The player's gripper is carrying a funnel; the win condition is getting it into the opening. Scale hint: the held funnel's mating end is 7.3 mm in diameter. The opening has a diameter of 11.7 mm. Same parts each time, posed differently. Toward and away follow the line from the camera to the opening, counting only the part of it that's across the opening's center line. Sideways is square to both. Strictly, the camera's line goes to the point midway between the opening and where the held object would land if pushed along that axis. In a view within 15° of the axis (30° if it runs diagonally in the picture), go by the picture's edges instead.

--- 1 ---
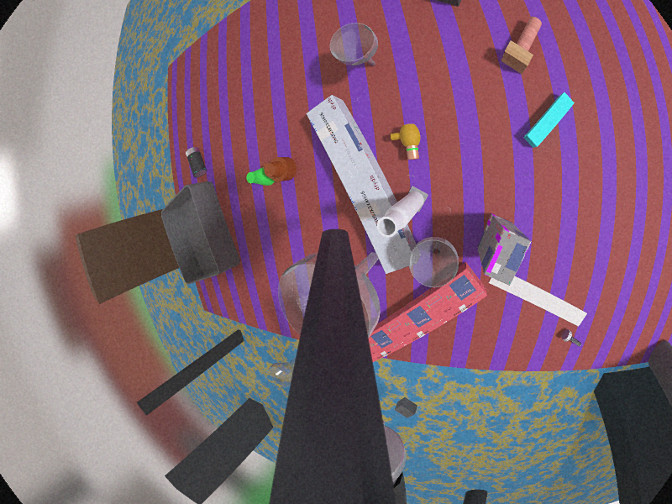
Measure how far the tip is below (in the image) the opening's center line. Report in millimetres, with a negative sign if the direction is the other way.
10
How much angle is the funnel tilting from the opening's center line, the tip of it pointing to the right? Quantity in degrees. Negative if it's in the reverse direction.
0
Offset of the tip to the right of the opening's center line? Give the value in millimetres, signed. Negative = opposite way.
1
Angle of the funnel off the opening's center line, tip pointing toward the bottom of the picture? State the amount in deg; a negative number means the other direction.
1
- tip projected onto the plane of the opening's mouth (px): (387, 241)

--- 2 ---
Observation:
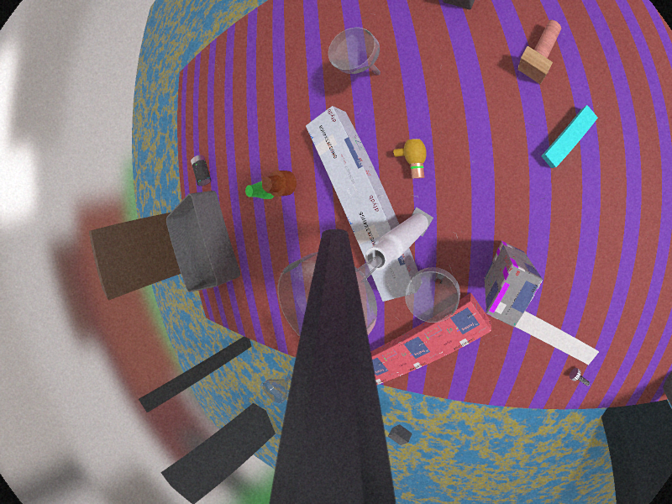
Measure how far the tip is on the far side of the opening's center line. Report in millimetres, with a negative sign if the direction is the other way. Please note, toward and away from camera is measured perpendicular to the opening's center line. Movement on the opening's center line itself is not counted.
-1
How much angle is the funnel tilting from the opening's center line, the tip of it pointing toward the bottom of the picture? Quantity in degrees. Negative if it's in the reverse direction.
0
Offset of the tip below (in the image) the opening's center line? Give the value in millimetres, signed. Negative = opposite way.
1
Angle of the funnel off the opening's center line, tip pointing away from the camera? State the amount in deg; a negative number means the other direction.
0
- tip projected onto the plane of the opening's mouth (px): (378, 259)

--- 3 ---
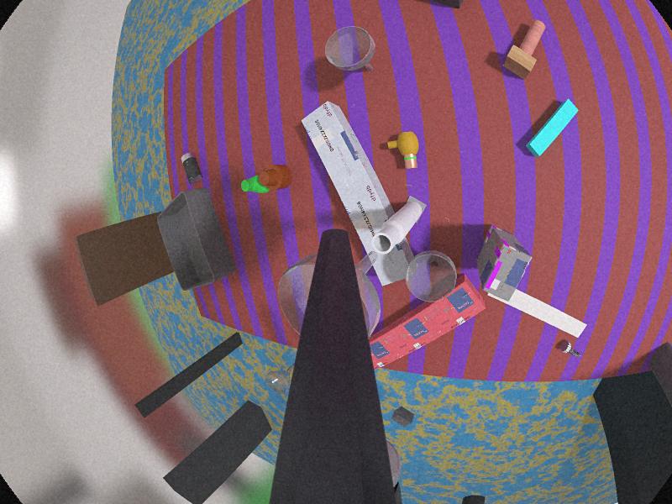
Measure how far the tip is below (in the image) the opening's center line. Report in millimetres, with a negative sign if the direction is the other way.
2
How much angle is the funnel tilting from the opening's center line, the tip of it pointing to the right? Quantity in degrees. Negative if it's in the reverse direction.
0
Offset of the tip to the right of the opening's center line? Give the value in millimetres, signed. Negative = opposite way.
0
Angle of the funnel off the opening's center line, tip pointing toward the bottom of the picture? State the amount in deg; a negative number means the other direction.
0
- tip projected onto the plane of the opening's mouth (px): (382, 245)

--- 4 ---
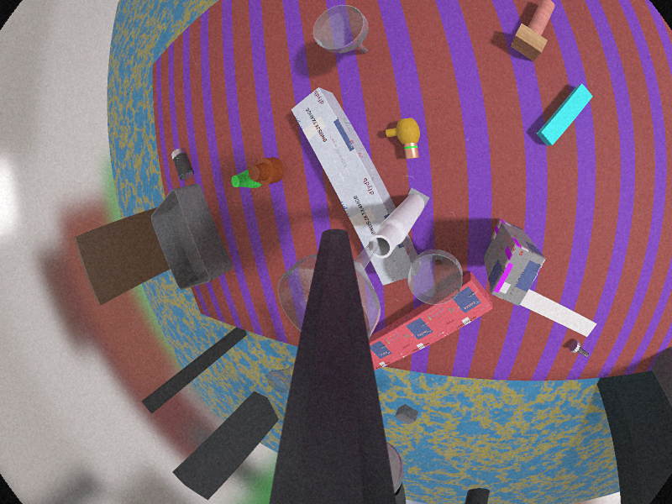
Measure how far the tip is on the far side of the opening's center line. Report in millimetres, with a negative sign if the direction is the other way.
2
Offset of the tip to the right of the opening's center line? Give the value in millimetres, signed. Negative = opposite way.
-3
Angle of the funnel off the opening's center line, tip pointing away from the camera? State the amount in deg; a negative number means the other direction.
-3
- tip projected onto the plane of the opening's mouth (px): (373, 245)

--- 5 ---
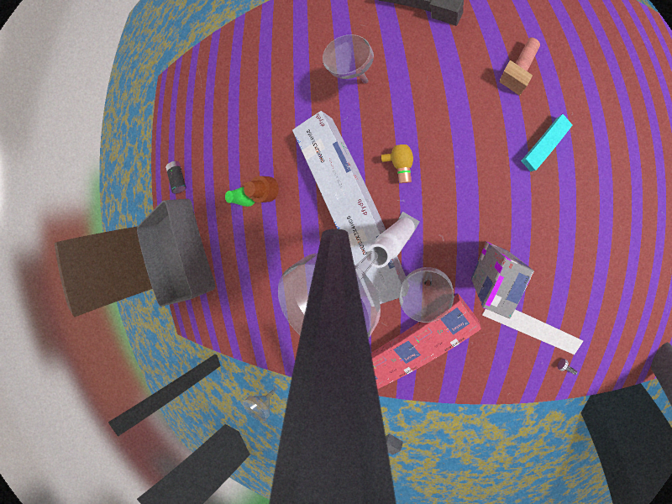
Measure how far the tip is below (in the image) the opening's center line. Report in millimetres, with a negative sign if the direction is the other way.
0
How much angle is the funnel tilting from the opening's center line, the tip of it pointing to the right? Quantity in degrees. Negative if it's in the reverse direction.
4
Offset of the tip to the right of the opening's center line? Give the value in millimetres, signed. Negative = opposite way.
-3
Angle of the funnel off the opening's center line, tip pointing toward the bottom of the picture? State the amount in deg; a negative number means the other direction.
-7
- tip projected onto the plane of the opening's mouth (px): (373, 255)

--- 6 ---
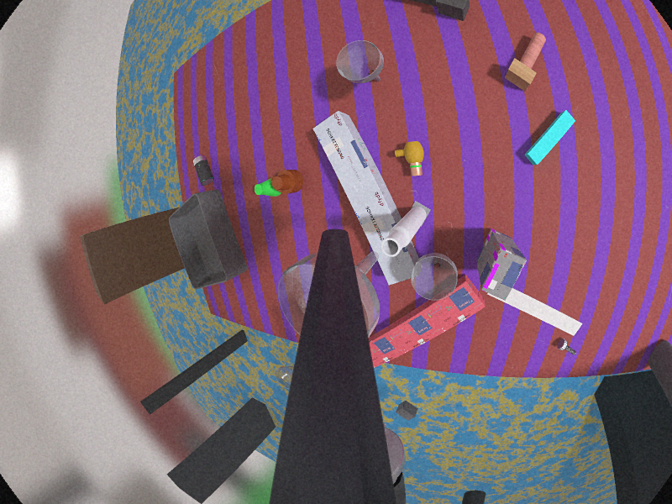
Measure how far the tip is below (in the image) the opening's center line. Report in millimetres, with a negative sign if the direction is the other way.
-8
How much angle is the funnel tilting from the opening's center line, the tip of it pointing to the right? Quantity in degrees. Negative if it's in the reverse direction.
0
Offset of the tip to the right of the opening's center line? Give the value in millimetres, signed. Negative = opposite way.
0
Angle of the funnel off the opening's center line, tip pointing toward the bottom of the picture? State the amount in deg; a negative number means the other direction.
0
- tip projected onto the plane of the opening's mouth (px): (391, 237)

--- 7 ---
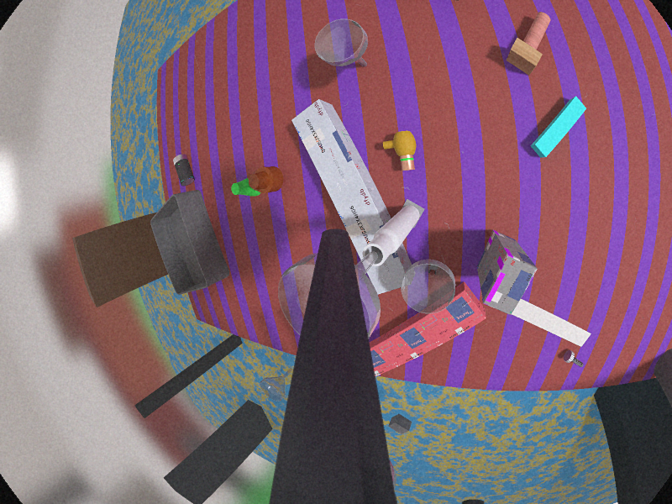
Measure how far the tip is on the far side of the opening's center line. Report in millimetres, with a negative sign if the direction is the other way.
0
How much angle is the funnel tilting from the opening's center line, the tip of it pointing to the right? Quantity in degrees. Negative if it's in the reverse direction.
0
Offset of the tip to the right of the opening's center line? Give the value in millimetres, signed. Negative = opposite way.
0
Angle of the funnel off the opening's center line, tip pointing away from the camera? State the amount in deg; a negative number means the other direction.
0
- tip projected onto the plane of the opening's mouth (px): (373, 255)

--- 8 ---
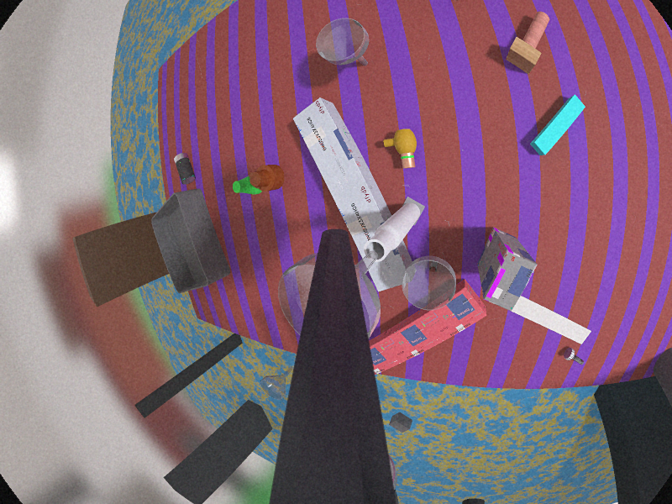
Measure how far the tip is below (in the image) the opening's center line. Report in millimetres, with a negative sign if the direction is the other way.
2
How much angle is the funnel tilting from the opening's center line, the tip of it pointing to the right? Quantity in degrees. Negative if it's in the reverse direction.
0
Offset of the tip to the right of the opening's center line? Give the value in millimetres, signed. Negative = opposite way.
0
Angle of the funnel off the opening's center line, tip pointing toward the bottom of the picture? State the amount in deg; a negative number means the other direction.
0
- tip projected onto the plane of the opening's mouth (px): (374, 253)
